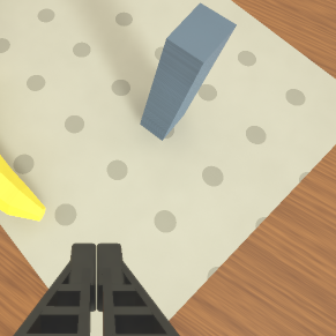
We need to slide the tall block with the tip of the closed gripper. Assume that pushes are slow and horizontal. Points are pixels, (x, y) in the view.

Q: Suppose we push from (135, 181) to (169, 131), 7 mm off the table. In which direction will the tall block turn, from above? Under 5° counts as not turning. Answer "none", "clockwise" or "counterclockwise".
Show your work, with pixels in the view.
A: In the view, it goes mostly up.
The center of mass is at (177, 85). Projected to the push's height, it's at (163, 115).
The push's line passes right of the center of mass.
Pushing up, right of the center of mass, turns it counterclockwise.
Answer: counterclockwise
